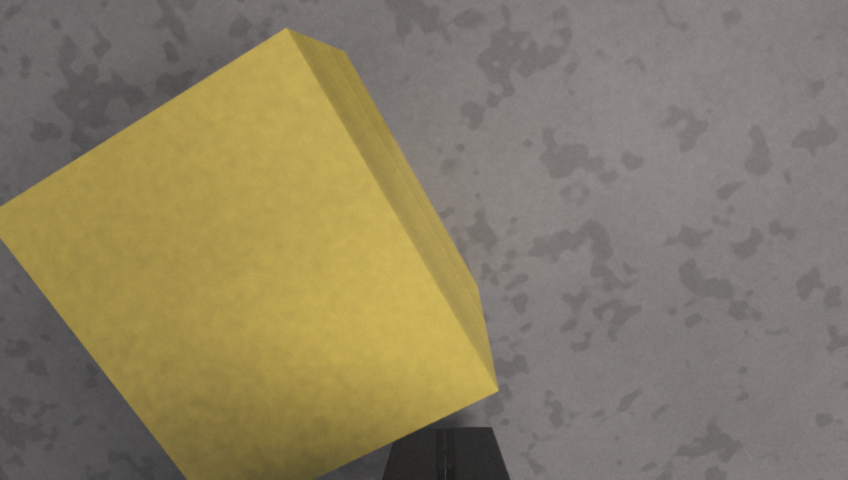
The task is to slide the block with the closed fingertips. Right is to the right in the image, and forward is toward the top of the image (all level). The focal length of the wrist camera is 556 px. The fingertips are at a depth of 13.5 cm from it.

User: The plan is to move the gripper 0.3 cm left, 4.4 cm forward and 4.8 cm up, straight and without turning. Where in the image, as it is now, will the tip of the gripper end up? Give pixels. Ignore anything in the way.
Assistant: (431, 378)

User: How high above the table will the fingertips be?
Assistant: 5.6 cm

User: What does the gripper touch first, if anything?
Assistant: The block

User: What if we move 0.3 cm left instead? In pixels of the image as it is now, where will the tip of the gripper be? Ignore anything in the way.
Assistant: (433, 445)
